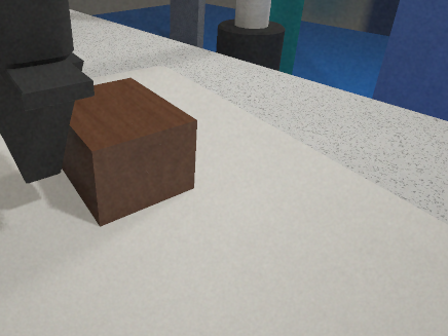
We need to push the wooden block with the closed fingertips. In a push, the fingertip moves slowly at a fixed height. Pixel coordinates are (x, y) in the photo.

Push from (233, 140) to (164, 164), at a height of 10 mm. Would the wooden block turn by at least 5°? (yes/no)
yes
